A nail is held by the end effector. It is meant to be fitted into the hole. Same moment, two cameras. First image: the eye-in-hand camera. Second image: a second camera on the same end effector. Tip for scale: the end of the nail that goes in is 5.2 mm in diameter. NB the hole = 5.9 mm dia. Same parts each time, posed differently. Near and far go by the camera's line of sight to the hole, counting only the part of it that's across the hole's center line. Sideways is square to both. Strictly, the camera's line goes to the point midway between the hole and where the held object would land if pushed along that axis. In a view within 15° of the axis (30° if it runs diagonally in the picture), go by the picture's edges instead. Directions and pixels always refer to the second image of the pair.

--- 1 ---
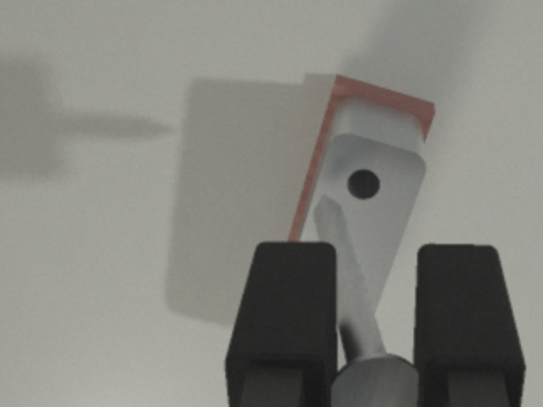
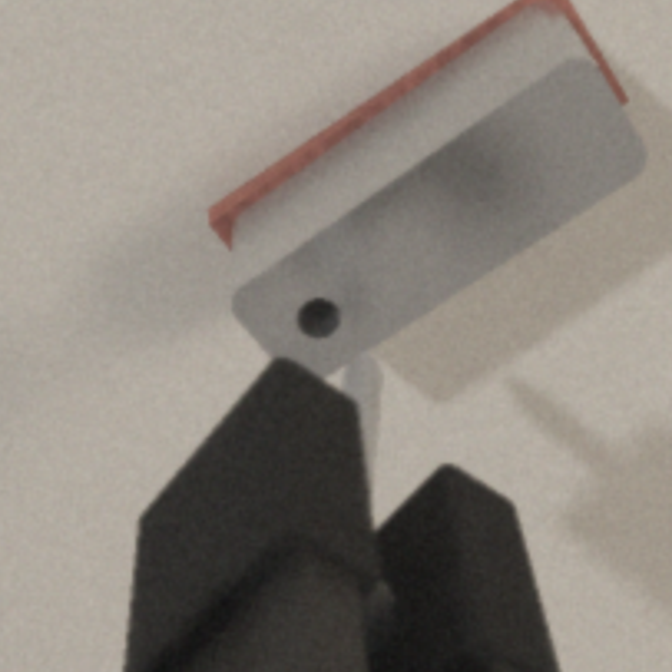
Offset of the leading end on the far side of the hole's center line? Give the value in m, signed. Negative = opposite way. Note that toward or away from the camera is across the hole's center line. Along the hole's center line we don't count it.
0.0041
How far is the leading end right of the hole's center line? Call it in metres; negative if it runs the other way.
0.0056

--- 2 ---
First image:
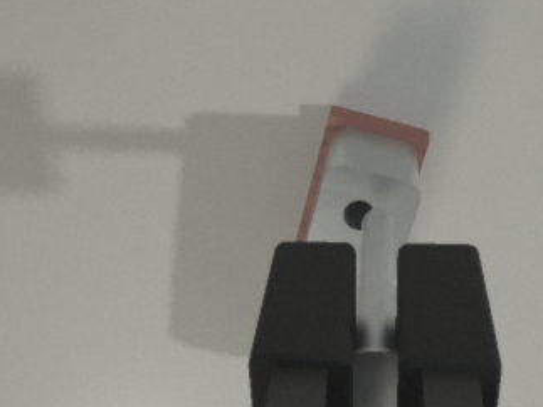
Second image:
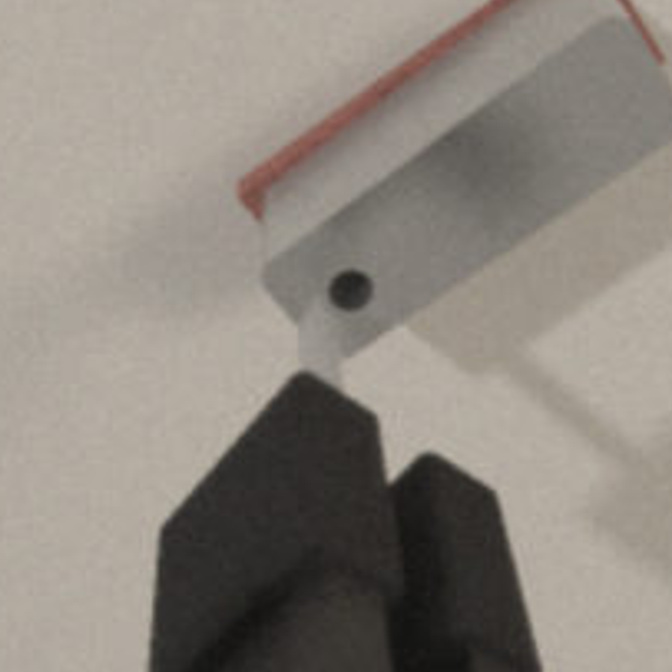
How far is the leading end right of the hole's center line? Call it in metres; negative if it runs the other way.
-0.0043

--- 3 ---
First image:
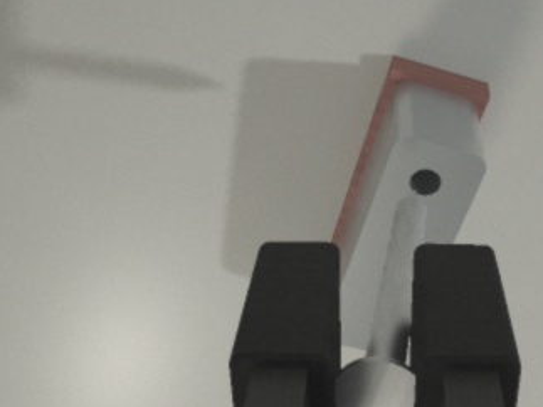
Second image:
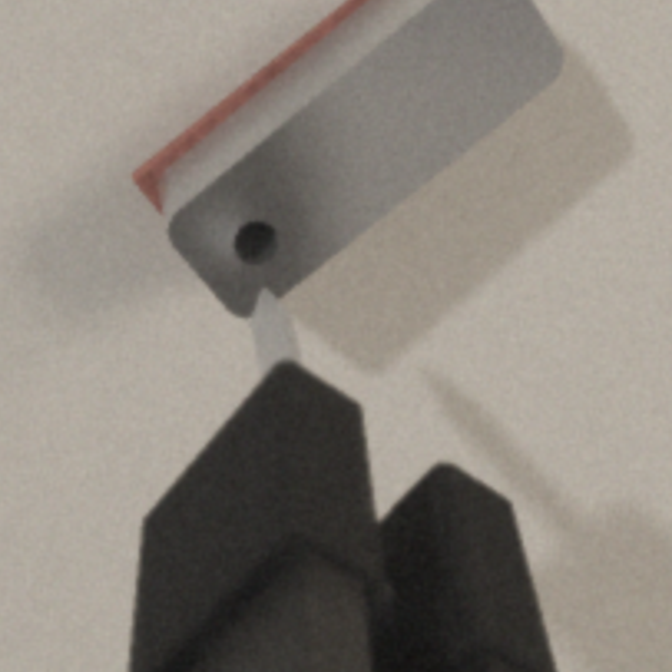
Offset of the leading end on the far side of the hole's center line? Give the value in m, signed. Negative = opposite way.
0.0036
